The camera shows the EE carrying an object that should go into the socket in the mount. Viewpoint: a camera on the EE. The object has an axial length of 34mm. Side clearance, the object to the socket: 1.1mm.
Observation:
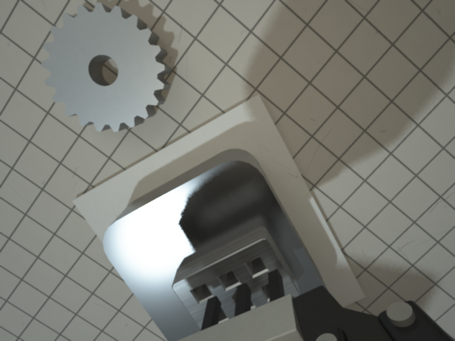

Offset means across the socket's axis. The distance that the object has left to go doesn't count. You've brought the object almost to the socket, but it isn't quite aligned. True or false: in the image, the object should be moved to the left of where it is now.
True

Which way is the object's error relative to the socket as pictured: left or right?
Right

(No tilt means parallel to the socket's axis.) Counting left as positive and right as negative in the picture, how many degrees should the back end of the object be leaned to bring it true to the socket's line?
-4°

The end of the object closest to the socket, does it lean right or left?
It leans right.

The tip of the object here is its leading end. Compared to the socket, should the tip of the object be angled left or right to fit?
Left.

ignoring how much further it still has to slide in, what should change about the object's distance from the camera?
make it farther

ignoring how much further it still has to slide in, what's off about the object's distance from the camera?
it's too close

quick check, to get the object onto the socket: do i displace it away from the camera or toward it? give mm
away from the camera, 4 mm
